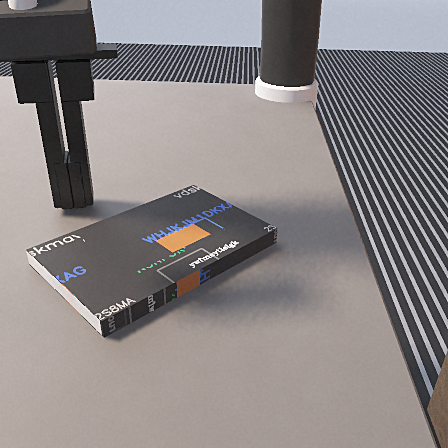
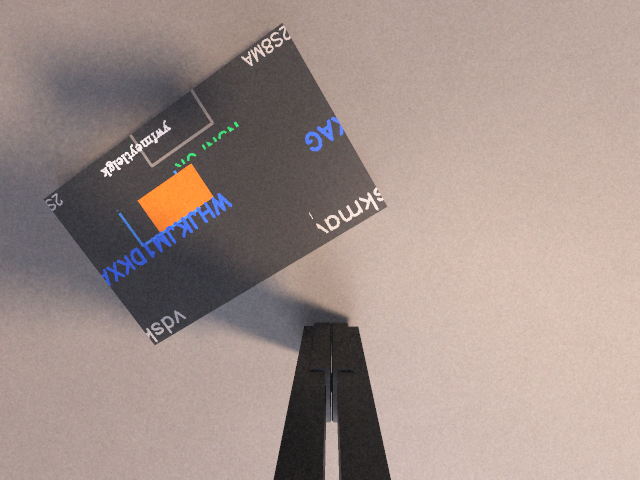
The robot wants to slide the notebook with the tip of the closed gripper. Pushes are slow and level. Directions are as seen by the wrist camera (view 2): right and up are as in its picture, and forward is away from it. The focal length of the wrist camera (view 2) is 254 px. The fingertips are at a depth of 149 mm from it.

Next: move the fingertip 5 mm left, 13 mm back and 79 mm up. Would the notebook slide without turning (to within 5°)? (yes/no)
no

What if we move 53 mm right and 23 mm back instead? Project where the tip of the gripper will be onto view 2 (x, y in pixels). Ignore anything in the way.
(440, 362)

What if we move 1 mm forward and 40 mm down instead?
(331, 410)
